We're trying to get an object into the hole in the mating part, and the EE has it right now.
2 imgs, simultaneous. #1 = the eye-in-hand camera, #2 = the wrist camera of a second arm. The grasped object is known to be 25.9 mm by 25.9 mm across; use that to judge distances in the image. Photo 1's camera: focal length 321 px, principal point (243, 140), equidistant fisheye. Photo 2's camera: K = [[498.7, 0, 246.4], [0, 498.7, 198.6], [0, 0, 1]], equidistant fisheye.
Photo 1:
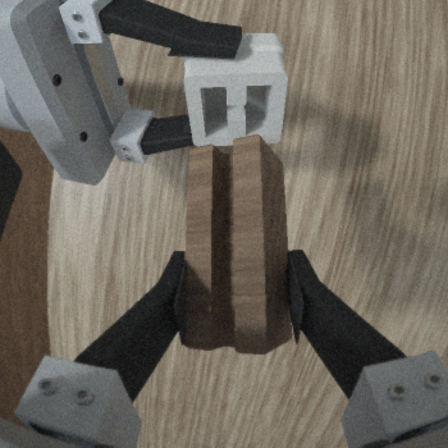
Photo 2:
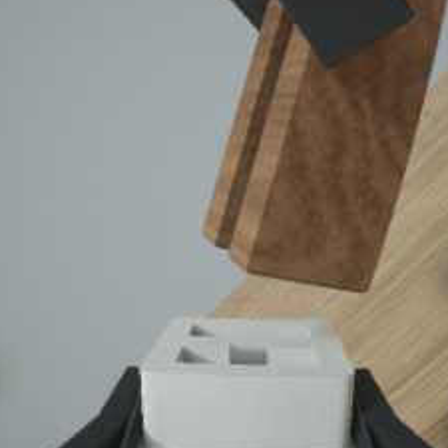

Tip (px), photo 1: (238, 154)
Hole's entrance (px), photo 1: (236, 113)
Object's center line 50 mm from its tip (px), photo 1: (240, 295)
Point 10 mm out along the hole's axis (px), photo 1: (237, 131)
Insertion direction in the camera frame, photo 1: [-0.06, -0.73, 0.68]
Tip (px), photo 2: (279, 264)
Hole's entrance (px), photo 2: (249, 342)
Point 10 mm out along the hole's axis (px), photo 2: (249, 295)
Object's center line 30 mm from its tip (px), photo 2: (322, 118)
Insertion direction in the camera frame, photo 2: [-0.01, 1.00, 0.02]
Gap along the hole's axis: 16.3 mm
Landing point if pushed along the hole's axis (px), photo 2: (278, 343)
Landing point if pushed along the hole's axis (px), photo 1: (236, 123)
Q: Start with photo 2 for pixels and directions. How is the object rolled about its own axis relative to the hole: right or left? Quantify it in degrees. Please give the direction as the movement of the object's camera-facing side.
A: Right, 24°
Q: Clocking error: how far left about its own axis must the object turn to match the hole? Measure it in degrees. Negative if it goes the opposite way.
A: 24
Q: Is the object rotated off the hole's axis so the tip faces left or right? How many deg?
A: Left, 16°
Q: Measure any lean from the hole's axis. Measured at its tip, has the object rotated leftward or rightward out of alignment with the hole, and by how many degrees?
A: Leftward, 16°
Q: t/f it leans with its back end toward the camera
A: true
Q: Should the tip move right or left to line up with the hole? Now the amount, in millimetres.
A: Left, 5.9 mm
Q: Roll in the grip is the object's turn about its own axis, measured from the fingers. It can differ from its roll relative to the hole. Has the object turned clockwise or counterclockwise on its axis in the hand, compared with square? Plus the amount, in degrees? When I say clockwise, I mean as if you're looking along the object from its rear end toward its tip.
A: Counterclockwise, 24°
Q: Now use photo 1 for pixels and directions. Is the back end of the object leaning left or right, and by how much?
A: Left, 3°
